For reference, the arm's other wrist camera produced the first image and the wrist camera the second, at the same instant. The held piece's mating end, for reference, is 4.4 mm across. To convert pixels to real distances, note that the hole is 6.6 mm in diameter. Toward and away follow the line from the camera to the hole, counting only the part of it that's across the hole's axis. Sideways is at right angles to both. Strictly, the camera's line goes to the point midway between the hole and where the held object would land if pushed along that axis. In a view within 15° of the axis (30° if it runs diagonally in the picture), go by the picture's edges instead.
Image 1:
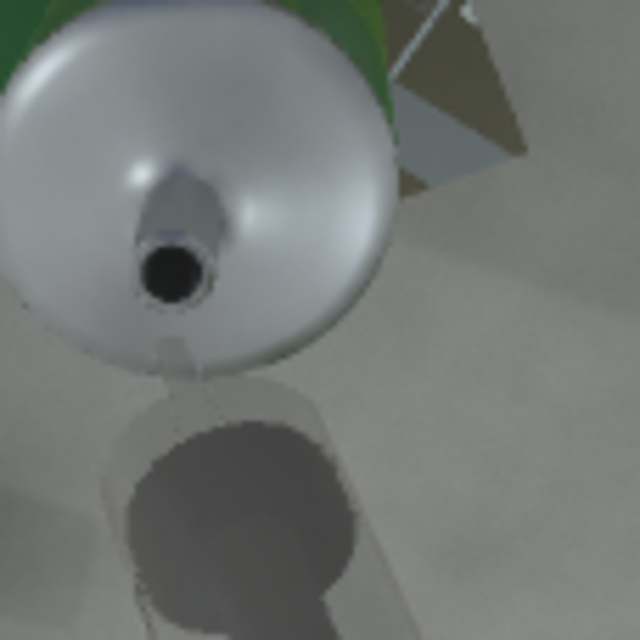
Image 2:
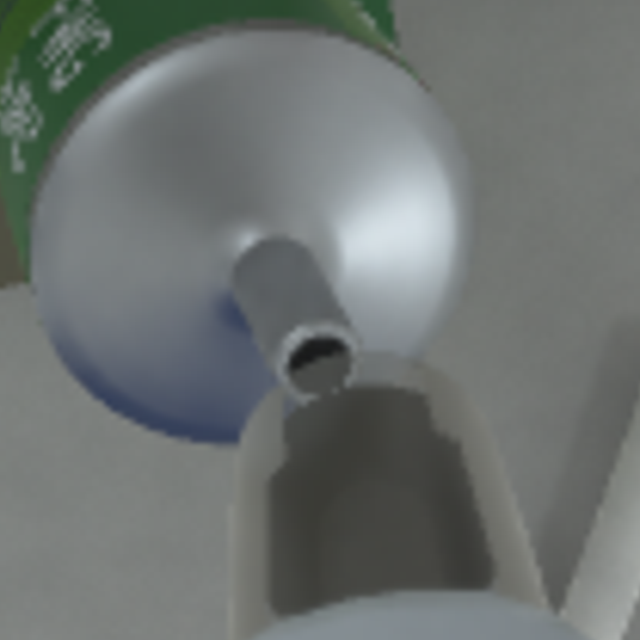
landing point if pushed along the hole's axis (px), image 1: [180, 300]
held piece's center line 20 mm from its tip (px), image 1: [218, 474]

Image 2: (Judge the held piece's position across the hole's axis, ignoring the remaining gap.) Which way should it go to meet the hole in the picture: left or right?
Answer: Left
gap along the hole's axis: 12.2 mm
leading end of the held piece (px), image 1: [171, 350]
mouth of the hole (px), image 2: [319, 365]

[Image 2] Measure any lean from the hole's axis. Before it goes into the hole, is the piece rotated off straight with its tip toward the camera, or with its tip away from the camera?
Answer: It's rotated with its tip away from the camera.

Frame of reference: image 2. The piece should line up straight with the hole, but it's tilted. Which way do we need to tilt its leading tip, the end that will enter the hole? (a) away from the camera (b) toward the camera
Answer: b
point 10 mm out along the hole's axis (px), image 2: [347, 421]
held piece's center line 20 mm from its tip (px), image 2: [367, 483]
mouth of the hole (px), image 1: [171, 274]
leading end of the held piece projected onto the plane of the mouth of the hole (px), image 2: [320, 336]
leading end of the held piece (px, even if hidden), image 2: [355, 405]

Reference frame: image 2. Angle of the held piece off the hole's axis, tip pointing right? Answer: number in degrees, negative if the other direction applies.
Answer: 5.7

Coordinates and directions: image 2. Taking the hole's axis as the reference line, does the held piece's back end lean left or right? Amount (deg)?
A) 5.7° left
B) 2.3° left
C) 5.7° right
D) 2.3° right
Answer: A

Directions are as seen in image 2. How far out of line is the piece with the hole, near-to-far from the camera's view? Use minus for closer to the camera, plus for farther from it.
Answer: -2.9 mm

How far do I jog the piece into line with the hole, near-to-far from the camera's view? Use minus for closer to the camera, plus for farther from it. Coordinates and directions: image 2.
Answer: +2.9 mm
